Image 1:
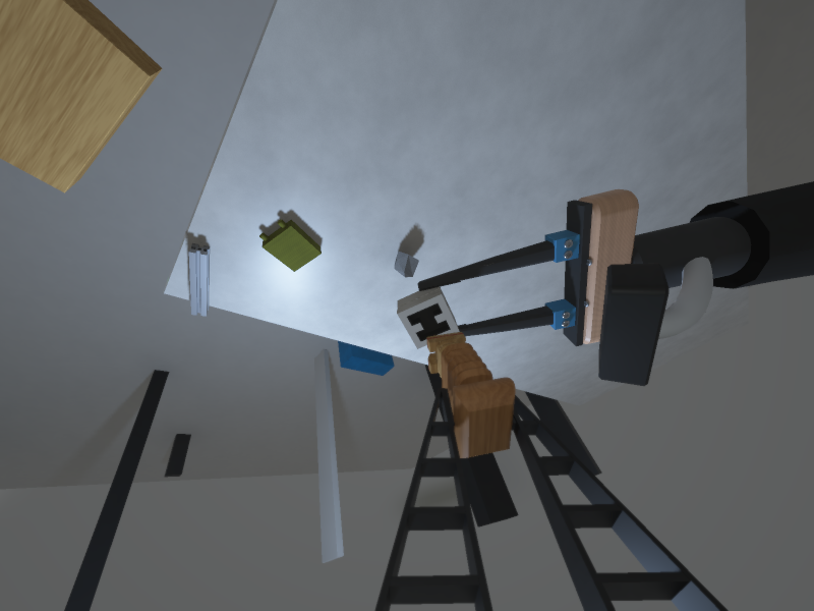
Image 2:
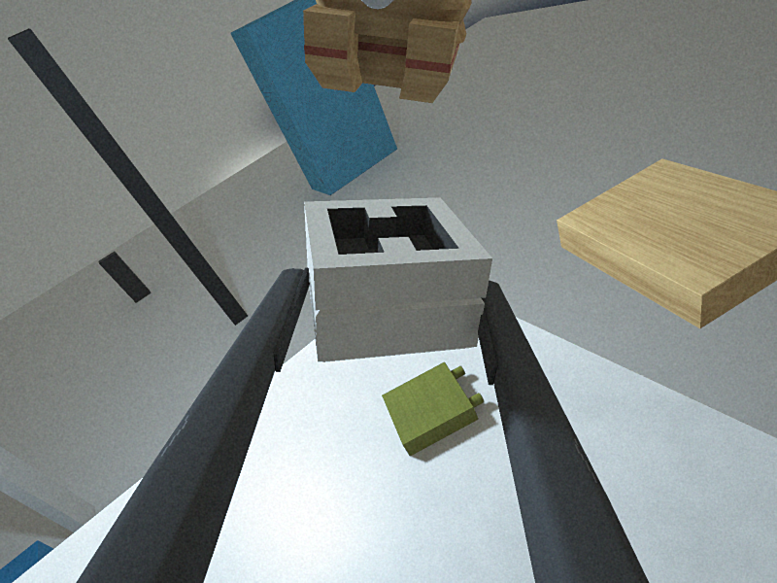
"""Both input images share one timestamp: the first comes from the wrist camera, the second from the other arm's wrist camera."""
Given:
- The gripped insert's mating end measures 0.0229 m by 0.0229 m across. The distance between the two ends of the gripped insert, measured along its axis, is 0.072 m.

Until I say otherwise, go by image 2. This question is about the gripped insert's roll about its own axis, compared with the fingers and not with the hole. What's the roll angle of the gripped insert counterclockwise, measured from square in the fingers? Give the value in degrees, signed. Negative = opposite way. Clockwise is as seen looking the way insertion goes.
4
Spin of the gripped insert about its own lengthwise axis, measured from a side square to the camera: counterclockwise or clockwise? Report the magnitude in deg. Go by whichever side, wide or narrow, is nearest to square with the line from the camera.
clockwise, 10°
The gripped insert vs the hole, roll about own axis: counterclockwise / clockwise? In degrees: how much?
clockwise, 22°
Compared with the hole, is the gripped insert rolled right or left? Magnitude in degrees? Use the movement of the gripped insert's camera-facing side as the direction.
left, 22°
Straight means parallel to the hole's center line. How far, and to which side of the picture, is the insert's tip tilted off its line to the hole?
2° to the left
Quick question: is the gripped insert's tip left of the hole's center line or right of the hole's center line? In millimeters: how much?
left, 1.3 mm
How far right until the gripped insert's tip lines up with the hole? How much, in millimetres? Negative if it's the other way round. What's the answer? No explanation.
1.3
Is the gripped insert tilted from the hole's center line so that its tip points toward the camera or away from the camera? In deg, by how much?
away, 9°
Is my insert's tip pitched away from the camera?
Yes.
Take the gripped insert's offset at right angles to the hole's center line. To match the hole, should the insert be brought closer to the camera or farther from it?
Farther
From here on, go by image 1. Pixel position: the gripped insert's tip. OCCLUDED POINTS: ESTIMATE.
[442, 346]
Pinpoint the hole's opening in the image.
[428, 323]
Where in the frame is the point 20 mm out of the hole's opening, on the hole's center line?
[431, 337]
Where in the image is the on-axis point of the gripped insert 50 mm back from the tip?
[471, 397]
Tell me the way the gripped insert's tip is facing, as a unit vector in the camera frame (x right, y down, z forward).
[-0.15, -0.40, 0.91]
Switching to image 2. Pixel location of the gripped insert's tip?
[387, 80]
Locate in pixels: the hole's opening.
[388, 226]
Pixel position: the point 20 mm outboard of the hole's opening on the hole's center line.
[392, 136]
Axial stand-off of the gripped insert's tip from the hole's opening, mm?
31.3 mm
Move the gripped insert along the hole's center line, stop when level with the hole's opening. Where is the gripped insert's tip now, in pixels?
[381, 238]
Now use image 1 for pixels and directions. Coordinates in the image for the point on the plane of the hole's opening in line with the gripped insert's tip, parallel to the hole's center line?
[437, 322]
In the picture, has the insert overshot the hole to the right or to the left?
It has overshot to the right.
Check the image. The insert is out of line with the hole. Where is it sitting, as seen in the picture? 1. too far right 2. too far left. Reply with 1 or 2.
1
